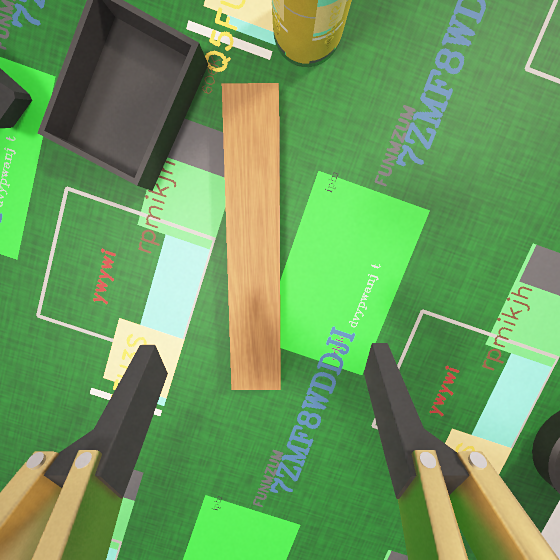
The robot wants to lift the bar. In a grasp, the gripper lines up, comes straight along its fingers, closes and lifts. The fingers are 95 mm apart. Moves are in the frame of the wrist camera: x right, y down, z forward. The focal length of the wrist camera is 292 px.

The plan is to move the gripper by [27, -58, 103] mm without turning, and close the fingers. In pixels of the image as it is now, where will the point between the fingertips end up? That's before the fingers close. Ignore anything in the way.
[303, 253]

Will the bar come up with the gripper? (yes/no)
no

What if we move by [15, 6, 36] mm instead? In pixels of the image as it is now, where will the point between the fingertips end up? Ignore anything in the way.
[292, 353]

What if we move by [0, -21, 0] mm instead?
[264, 314]

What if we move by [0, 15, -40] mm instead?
[257, 438]

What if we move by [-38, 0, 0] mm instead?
[181, 359]

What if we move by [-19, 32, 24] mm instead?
[232, 405]

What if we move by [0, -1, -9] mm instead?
[262, 362]

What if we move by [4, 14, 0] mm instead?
[273, 389]
